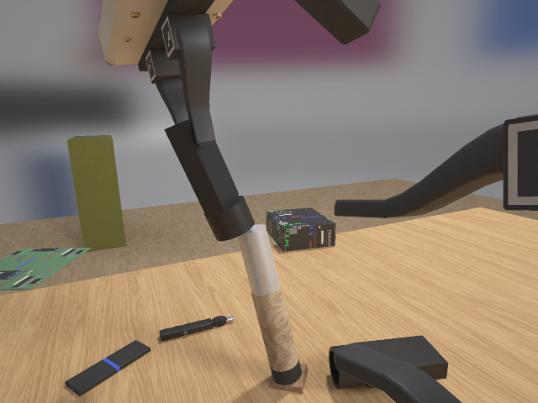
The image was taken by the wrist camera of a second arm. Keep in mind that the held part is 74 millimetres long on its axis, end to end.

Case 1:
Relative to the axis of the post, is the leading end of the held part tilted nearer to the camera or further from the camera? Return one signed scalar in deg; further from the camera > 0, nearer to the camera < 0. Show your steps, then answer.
If it were straight, the held part would be seen about 77° from end-on
It's seen about 72° from end-on
Its back end leans 77 - 72 = 5° nearer to the camera, so its leading end points further from the camera
So: 5

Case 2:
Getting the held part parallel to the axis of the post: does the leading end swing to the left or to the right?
left
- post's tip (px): [250, 229]
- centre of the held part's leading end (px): [235, 230]
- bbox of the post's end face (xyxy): [236, 224, 265, 234]
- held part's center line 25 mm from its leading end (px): [219, 195]
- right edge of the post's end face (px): [265, 225]
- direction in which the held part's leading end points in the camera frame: [0.37, 0.89, 0.28]
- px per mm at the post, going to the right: 1.5
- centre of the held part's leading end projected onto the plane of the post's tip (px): [236, 234]
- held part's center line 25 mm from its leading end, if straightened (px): [225, 193]
